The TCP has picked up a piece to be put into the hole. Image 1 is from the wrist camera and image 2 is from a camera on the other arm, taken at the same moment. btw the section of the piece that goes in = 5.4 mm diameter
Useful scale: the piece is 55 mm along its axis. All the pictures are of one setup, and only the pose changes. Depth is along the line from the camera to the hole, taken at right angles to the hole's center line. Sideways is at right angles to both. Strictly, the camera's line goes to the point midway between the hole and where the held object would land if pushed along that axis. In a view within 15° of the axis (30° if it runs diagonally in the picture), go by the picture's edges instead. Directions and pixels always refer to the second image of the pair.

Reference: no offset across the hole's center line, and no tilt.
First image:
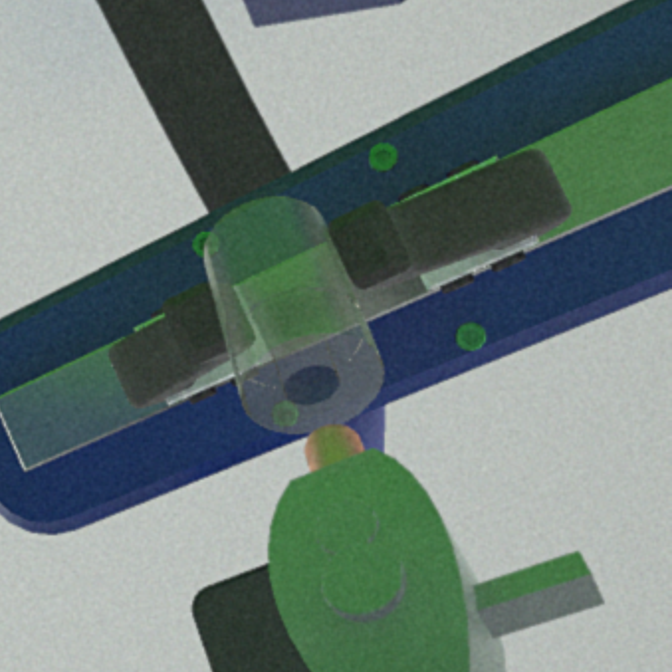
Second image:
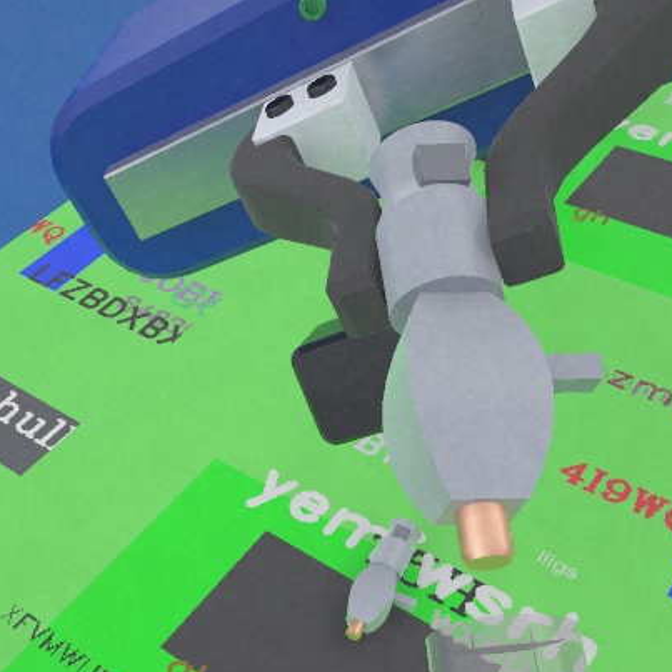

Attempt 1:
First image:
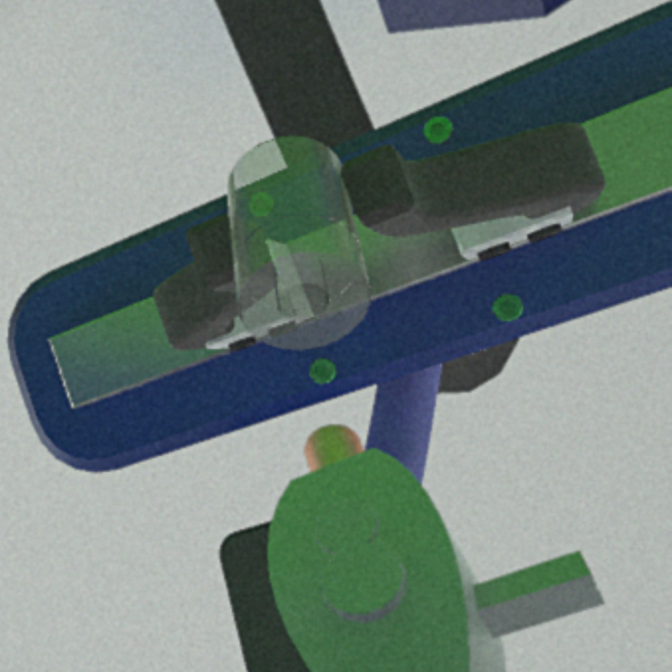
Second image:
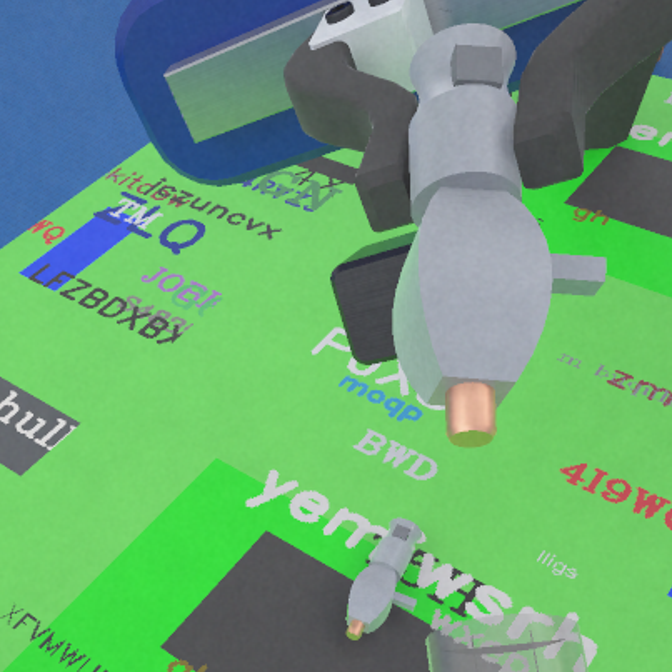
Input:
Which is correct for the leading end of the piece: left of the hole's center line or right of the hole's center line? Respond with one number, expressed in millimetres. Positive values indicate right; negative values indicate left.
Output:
0.3
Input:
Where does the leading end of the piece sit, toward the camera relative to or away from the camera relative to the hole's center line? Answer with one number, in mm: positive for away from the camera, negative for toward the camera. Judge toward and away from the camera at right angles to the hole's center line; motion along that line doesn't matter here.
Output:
1.7
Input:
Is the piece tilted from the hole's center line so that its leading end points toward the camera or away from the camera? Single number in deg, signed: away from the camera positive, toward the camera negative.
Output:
1.1
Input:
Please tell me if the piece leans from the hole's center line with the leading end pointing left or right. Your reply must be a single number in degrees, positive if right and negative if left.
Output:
-7.0
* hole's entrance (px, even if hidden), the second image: [500, 635]

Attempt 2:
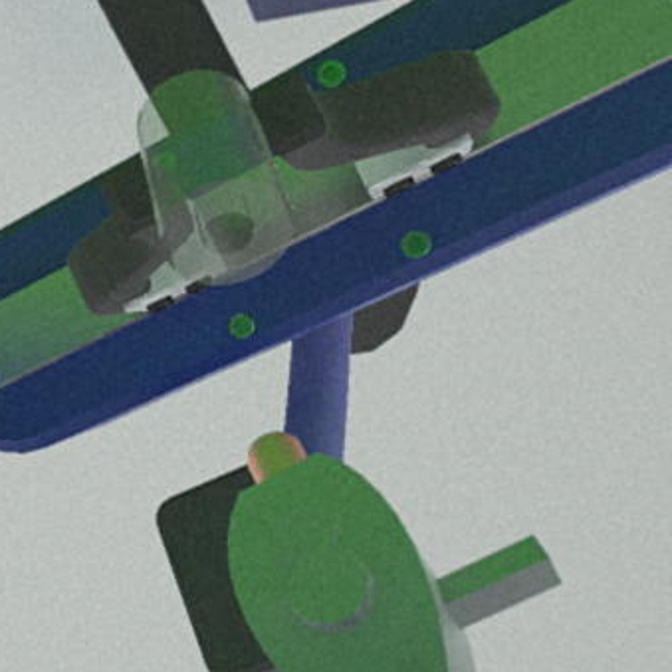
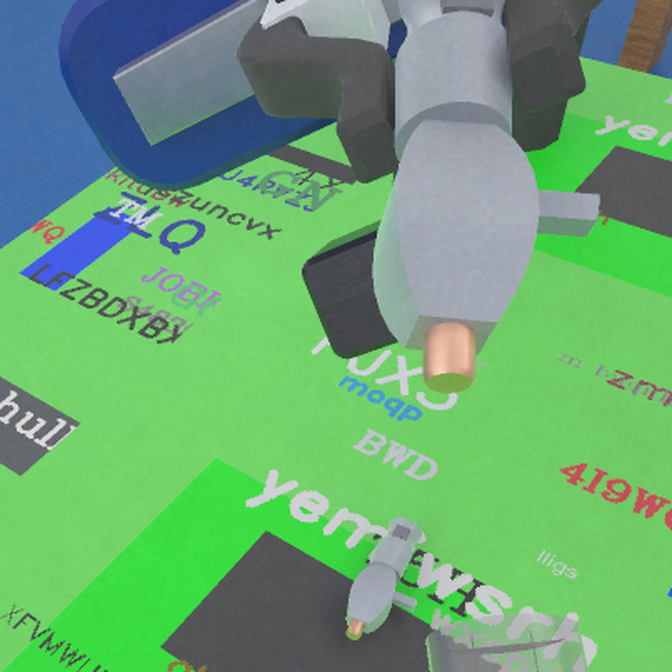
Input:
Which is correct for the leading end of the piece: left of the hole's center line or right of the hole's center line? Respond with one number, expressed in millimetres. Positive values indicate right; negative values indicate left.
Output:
-1.0
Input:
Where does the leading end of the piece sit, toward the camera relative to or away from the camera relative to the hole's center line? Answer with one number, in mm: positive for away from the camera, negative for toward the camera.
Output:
-7.2
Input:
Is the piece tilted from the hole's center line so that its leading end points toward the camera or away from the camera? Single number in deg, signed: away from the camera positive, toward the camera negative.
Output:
1.3
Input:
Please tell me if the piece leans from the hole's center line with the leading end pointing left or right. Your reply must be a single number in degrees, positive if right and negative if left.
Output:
-8.4
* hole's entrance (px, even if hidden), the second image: [500, 635]

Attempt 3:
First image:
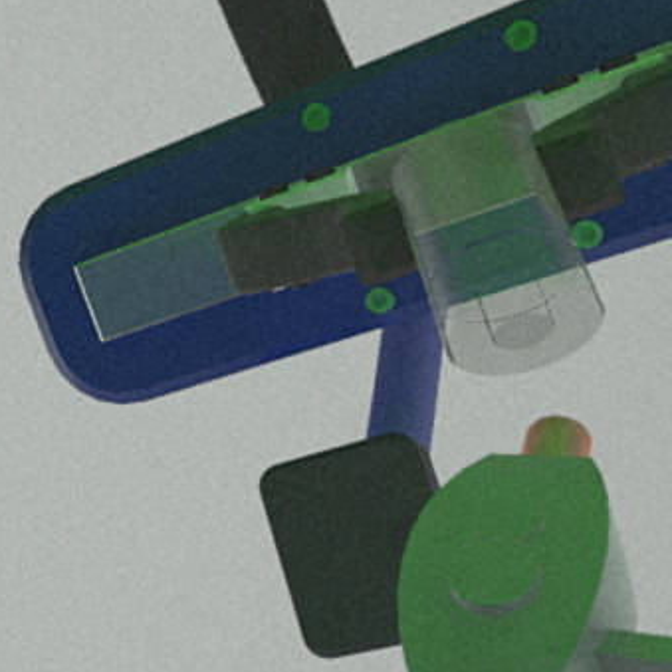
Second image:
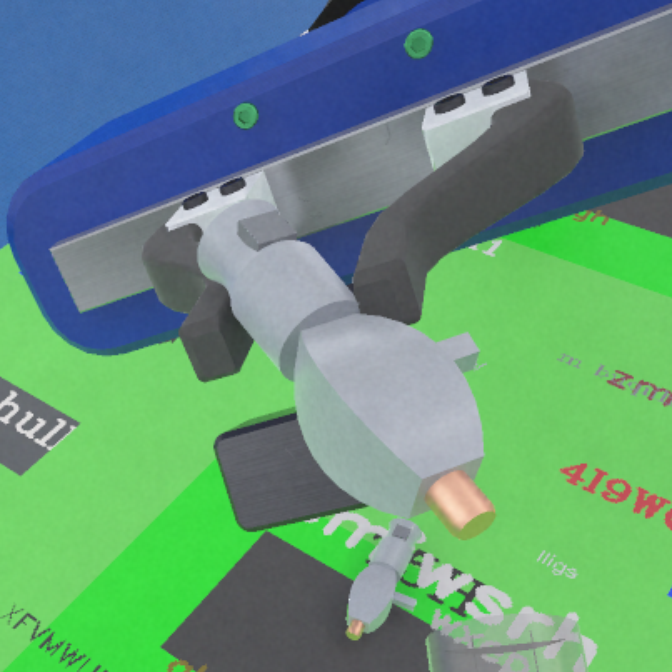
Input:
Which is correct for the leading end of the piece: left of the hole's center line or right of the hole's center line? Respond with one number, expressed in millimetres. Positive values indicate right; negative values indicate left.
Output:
-0.5
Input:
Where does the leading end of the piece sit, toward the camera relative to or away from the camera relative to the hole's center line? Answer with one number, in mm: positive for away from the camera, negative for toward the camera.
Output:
1.2
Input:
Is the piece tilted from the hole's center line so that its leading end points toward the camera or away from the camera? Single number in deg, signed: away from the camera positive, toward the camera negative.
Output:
-4.3
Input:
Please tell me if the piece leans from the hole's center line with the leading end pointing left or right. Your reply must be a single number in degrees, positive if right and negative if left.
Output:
27.2
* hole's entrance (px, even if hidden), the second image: [500, 635]

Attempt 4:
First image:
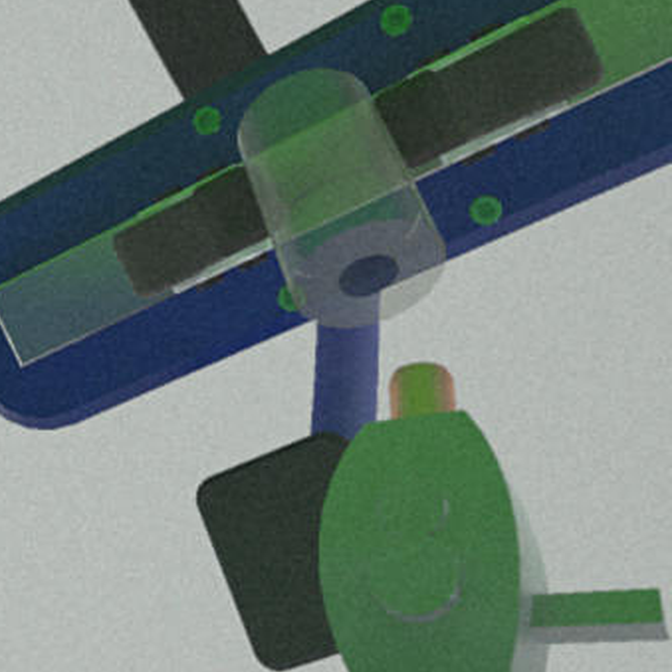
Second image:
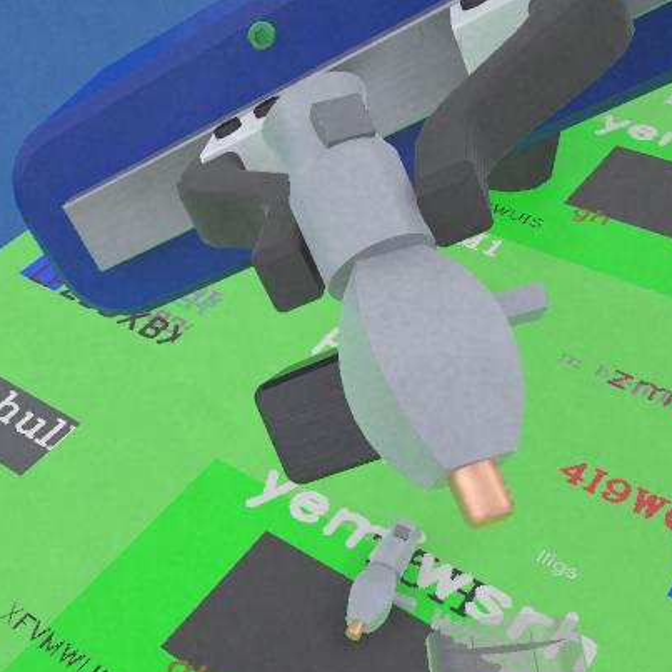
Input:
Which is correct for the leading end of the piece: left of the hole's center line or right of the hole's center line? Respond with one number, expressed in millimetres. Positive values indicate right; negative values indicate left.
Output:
1.1
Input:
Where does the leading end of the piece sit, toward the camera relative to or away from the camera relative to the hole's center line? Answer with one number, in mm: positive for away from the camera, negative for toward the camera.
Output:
-0.7
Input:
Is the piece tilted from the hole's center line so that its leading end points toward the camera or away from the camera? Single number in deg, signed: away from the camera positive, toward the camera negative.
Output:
11.0
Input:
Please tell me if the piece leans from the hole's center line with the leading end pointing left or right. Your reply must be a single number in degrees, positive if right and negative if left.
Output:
13.1
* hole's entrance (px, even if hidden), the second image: [500, 635]

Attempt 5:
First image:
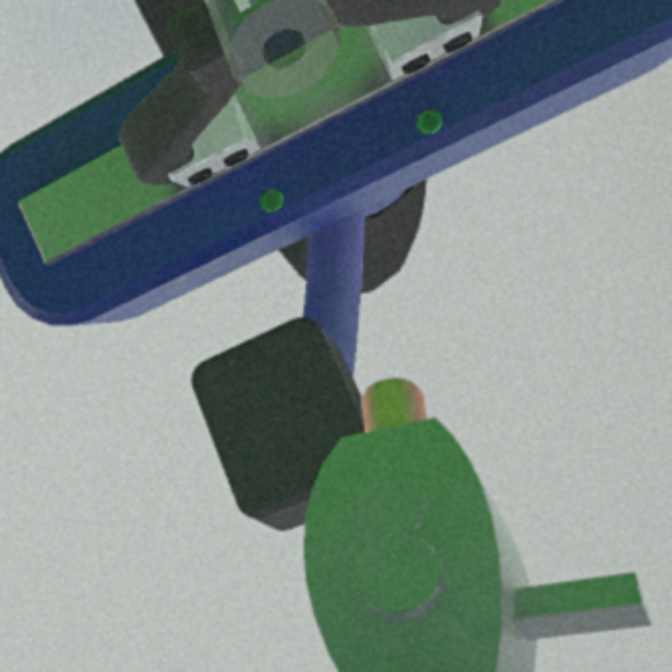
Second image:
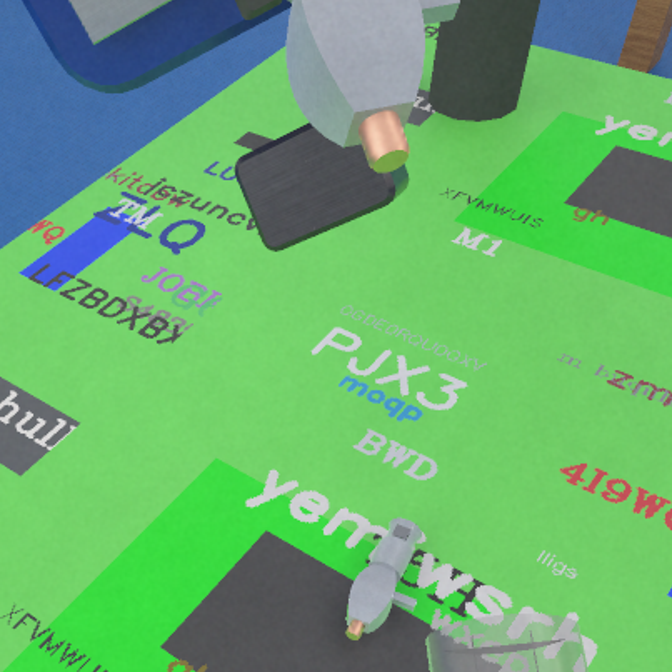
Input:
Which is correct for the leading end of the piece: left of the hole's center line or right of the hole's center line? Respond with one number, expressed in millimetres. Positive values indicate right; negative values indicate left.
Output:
-3.7
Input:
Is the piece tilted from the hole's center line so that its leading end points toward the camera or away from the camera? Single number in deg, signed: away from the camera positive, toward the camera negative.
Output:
11.9
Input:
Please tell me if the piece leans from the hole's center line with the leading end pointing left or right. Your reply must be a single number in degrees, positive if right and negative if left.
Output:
8.2
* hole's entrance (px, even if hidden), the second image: [500, 635]
